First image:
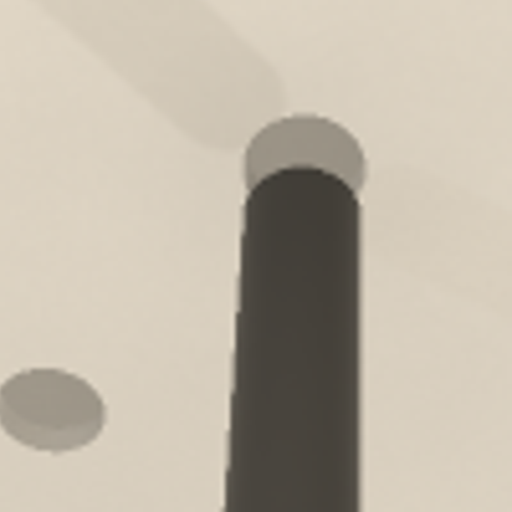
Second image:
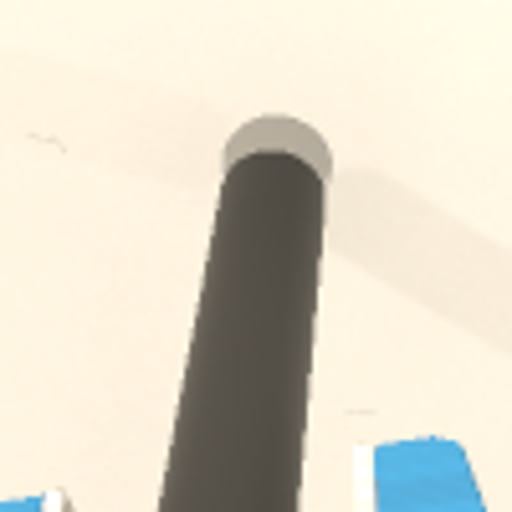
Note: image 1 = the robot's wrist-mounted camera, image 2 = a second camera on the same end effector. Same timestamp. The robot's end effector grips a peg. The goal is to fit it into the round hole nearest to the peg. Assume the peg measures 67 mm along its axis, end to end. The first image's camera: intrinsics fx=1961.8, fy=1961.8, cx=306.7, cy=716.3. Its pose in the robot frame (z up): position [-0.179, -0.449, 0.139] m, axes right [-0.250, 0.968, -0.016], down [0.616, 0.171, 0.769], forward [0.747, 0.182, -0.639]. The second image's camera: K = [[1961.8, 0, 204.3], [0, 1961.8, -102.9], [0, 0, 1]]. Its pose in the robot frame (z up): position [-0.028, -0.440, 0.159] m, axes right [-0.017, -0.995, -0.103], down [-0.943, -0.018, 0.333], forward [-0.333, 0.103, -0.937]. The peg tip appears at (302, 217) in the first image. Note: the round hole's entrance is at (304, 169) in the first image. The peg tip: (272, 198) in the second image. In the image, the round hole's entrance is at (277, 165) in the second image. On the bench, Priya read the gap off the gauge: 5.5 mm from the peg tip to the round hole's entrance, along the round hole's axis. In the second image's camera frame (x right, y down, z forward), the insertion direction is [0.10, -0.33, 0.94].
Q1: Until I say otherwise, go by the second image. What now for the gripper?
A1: It's lined up and straight, so guide it straight in.
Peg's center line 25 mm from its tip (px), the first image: (293, 467)
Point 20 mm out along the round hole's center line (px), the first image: (298, 354)
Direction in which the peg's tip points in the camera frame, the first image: [0.02, -0.77, 0.64]
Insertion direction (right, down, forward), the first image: [0.02, -0.77, 0.64]
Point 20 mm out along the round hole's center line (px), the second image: (257, 298)
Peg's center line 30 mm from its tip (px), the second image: (240, 429)
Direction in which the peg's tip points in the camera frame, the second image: [0.10, -0.33, 0.94]
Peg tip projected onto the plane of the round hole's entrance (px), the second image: (277, 165)
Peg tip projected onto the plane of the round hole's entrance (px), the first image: (303, 169)
